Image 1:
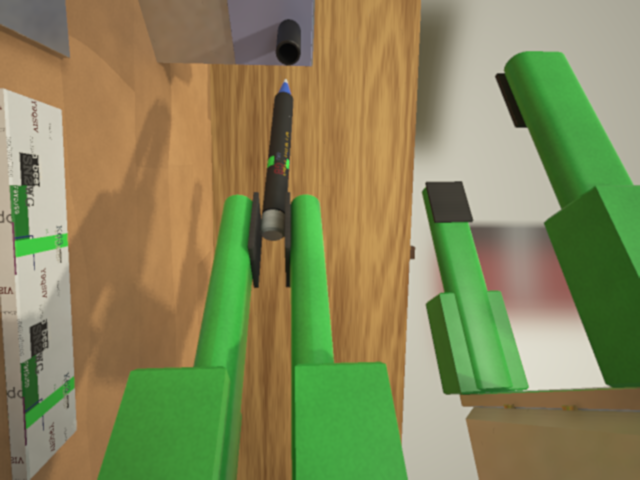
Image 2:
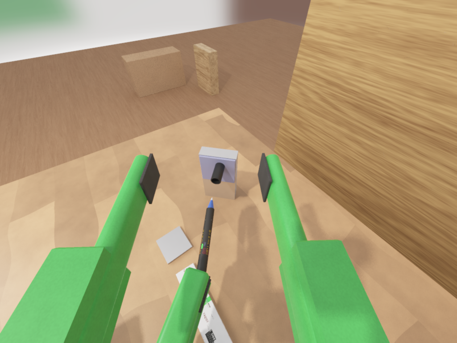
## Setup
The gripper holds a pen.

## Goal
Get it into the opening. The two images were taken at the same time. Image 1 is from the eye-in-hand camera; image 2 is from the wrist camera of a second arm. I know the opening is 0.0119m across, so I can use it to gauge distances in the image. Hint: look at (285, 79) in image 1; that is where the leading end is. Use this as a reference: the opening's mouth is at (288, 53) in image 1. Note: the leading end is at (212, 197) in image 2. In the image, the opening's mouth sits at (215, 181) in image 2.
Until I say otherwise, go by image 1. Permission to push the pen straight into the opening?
No. Tilt the pen's back end 7° closer to the camera, pivoting on its leading end. Shift the pen 1.5 mm closer to the camera. Then push it straight in.

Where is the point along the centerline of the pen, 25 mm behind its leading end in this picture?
(283, 110)

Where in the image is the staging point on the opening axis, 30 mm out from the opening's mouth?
(286, 80)

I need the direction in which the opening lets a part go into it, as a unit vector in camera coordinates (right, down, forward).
[-0.02, -0.78, 0.63]

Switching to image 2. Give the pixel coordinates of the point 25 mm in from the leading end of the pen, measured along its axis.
(209, 215)

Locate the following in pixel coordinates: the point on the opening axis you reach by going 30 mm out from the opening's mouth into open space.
(210, 199)

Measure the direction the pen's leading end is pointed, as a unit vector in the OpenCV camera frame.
[0.07, -0.77, 0.63]

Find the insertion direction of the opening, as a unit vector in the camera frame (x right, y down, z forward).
[0.18, -0.74, 0.65]

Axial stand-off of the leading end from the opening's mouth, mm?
26.7 mm

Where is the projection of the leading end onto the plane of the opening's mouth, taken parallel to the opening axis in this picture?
(216, 181)

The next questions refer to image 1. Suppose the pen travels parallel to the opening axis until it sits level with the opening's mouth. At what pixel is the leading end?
(287, 55)

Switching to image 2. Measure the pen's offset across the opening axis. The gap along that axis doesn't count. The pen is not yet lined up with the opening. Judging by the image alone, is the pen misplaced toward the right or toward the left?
Toward the right

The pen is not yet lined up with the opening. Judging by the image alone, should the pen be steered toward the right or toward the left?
Toward the left
